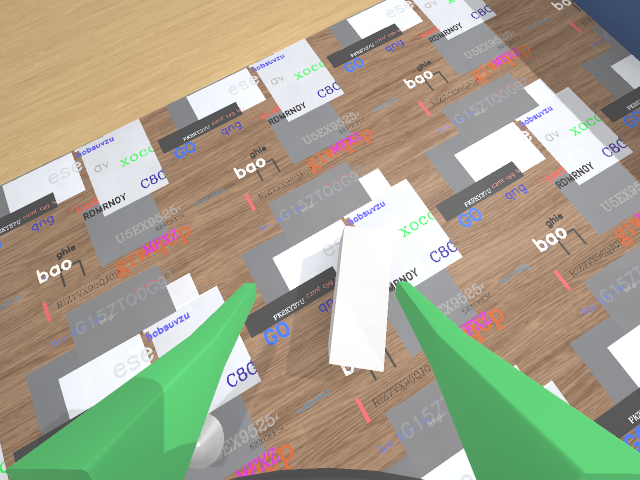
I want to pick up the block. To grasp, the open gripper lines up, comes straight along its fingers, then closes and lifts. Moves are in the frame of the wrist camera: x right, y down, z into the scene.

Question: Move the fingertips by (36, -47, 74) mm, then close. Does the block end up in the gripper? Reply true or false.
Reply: false

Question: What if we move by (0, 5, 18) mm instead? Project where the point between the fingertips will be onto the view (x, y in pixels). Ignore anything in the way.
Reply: (324, 290)

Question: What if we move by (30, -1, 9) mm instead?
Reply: (374, 284)

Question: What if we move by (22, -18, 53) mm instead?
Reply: (351, 252)

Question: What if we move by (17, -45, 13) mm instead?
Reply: (352, 213)

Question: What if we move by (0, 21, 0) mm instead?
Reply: (325, 324)

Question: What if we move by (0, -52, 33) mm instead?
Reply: (324, 207)

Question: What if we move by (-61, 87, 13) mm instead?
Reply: (228, 422)

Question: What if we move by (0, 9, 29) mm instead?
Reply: (324, 293)
